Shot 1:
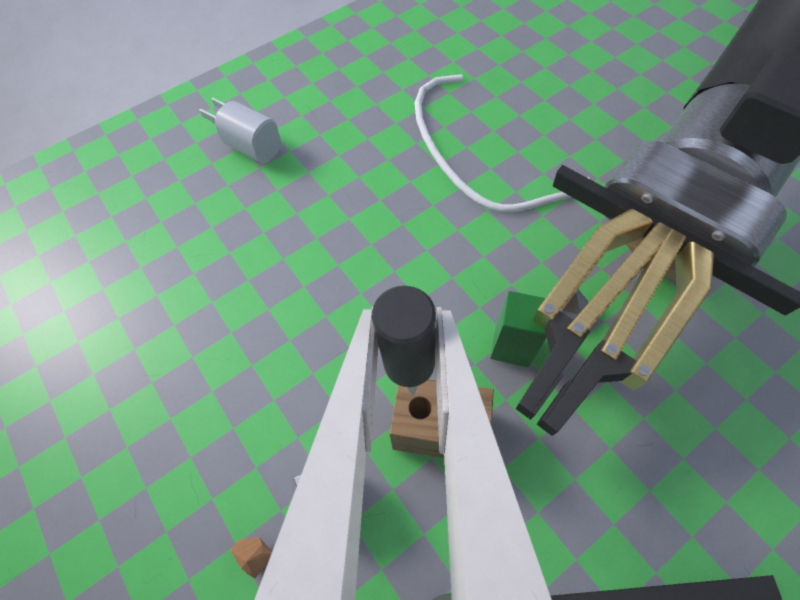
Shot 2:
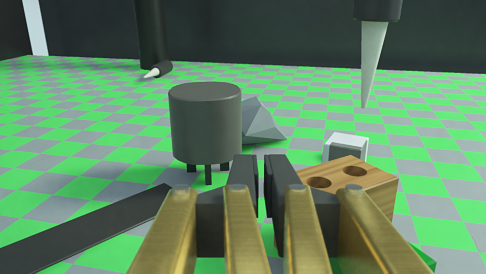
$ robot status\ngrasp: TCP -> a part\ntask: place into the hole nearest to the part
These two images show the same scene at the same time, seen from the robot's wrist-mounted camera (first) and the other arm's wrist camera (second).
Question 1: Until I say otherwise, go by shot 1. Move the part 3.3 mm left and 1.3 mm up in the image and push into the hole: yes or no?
No. That move goes the wrong way. Shift the part 3.3 mm right and 1.3 mm up in the image. Then slide it straight in.
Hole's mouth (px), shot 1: (420, 407)
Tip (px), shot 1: (412, 393)
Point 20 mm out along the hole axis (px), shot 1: (420, 395)
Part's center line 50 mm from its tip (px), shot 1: (407, 348)
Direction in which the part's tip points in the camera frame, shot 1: [0.07, 0.47, 0.88]
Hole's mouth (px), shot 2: (354, 170)
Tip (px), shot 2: (363, 107)
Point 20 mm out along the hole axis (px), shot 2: (359, 129)
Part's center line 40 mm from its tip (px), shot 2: (376, 10)
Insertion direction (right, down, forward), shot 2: [0.00, 0.93, 0.36]
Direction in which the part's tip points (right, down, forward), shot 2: [-0.02, 0.94, 0.34]
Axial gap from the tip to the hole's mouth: 28.7 mm
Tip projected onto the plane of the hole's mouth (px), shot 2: (356, 167)
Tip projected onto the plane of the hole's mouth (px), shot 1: (413, 410)
